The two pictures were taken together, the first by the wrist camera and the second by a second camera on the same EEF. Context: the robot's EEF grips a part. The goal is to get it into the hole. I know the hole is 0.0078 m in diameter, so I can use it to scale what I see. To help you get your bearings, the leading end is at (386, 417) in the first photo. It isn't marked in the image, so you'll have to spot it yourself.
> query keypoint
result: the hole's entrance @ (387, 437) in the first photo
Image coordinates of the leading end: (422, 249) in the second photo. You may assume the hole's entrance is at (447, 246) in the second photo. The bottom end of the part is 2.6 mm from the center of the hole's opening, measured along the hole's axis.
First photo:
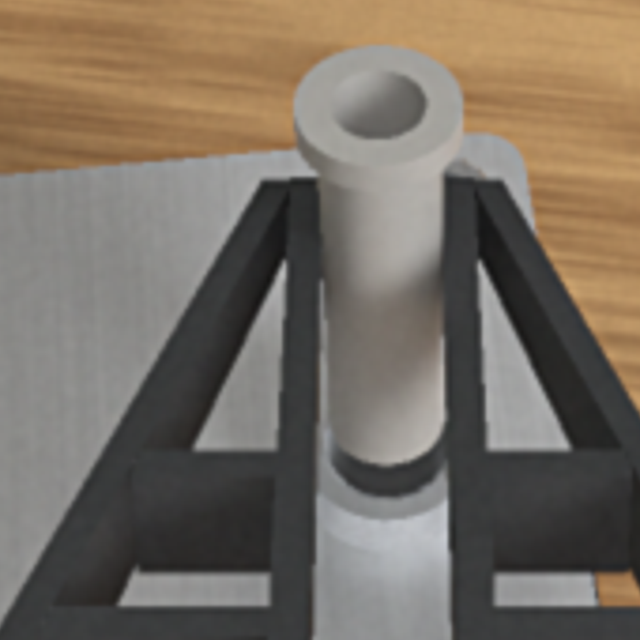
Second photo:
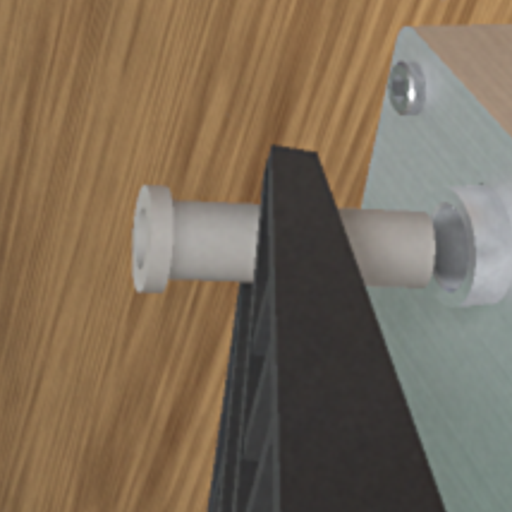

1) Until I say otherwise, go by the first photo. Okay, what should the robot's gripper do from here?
Swing the part's back end 11 degrees nearer to the camera, pivoting on its leading end. Then slide it straight in.
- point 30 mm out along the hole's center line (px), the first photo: (388, 169)
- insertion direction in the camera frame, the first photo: [0.00, 0.69, 0.73]
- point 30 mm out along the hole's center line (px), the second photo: (149, 269)
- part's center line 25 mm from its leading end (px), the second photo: (163, 239)
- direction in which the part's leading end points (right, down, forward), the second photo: [0.97, 0.09, 0.23]
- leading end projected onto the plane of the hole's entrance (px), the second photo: (447, 248)
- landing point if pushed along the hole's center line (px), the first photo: (386, 438)
